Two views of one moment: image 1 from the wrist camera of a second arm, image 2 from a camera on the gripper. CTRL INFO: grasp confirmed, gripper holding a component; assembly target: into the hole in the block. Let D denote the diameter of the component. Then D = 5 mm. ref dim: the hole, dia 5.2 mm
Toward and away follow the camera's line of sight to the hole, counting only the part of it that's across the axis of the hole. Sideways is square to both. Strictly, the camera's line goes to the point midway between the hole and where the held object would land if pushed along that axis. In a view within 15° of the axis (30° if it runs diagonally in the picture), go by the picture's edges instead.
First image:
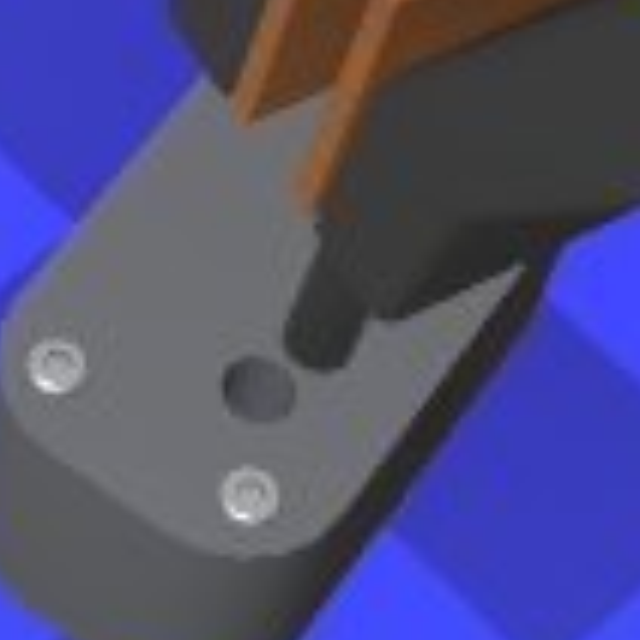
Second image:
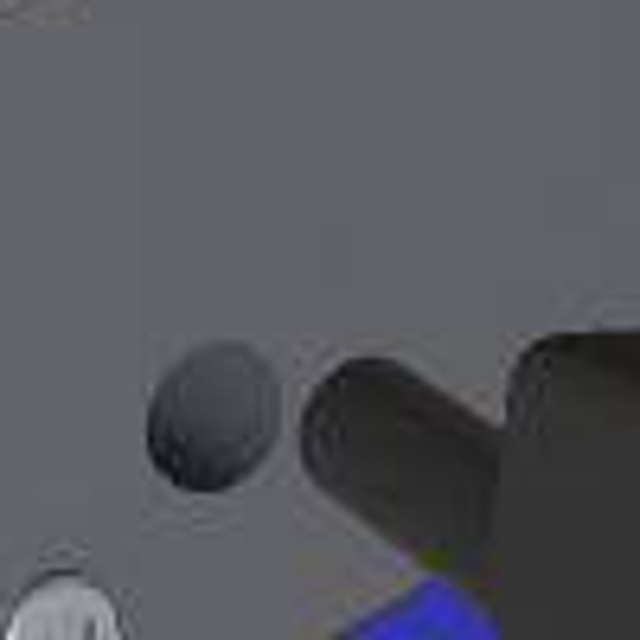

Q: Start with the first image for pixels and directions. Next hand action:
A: Swing the component's tail end 2° to the left and 3° away from the viewer, pivoting on its leading end. Move the component 2.6 mm to the left and 3.3 mm toward the viewer. Then guide it straight in.
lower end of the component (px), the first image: (318, 339)
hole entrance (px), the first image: (259, 390)
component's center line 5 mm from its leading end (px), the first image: (333, 306)
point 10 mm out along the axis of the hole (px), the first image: (284, 316)
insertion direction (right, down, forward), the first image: [-0.04, 0.63, 0.78]
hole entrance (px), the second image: (214, 417)
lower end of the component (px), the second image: (363, 428)
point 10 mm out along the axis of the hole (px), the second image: (328, 482)
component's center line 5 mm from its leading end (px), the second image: (421, 468)
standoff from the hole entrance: 3.5 mm
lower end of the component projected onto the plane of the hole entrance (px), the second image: (322, 406)
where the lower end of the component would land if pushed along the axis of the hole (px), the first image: (309, 365)
